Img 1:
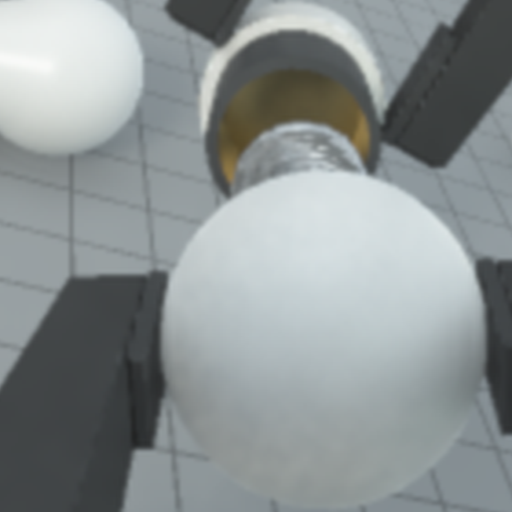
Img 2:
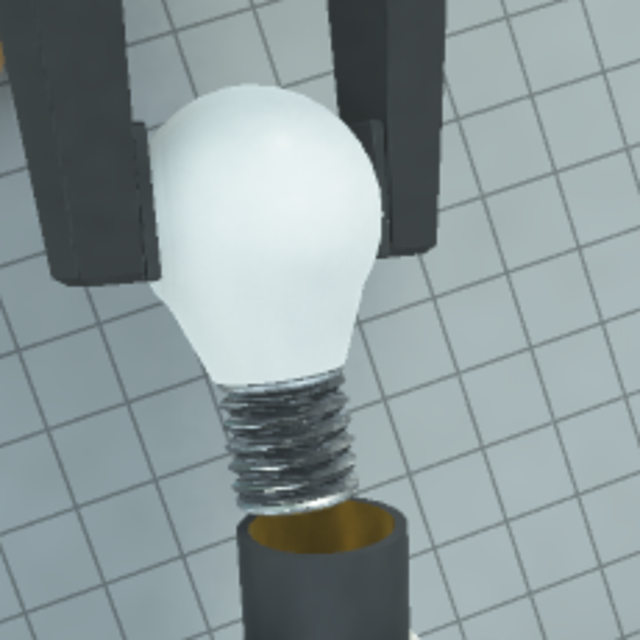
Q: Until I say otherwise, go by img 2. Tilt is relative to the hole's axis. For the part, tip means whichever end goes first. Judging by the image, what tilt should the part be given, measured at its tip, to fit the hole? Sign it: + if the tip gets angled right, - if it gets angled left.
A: -5°
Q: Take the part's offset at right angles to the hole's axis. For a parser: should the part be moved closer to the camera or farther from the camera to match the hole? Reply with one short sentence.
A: It should be moved closer to the camera.
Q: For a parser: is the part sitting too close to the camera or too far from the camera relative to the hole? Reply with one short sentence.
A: It is too far from the camera.
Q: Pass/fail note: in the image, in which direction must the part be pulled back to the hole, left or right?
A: Right
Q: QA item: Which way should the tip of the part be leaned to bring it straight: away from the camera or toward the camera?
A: The tip should be leaned 4° away from the camera.
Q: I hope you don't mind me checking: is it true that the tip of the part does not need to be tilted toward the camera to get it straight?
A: Yes
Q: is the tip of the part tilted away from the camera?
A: no
